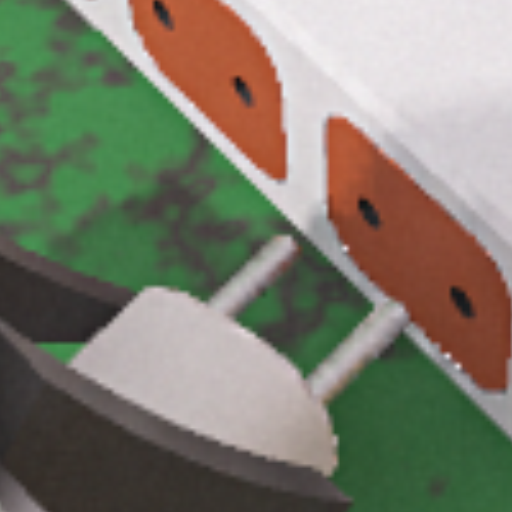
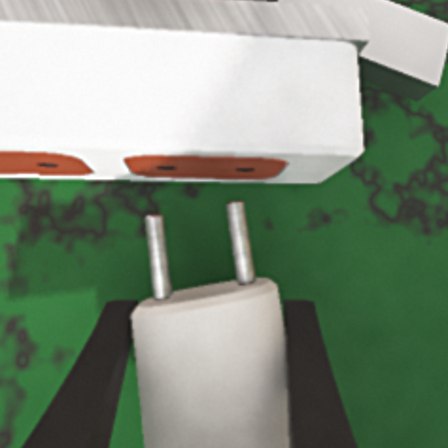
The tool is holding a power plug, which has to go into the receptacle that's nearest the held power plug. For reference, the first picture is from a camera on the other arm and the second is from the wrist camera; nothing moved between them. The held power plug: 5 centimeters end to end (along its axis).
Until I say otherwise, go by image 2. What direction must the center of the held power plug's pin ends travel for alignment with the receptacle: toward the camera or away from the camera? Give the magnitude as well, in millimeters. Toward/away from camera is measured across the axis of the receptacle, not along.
Away, 1.3 mm
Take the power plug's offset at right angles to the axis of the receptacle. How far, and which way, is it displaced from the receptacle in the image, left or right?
2.5 mm left
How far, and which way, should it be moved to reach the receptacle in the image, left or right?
2.5 mm right
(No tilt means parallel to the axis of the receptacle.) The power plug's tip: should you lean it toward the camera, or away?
away
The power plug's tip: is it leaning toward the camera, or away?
toward
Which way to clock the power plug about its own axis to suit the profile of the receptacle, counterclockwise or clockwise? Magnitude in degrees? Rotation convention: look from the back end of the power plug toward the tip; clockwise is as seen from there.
Clockwise, 7 deg
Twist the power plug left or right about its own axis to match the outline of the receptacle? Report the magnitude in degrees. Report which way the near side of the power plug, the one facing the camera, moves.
Right, 7 deg
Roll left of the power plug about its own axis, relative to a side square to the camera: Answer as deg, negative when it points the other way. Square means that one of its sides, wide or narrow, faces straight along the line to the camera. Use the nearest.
7
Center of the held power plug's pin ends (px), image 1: (344, 276)
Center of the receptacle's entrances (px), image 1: (415, 256)
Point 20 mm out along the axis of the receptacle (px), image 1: (292, 336)
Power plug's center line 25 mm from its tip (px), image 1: (211, 407)
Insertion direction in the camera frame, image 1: [0.78, -0.53, 0.33]
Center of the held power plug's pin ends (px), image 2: (194, 208)
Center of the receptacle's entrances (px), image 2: (206, 168)
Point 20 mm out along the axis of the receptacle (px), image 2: (203, 255)
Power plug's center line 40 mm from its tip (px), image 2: (219, 396)
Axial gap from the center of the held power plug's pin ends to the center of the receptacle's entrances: 9.6 mm
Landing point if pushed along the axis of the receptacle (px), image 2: (196, 167)
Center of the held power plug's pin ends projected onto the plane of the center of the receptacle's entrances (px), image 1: (402, 239)
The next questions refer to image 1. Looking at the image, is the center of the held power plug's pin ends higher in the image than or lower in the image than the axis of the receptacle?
Higher
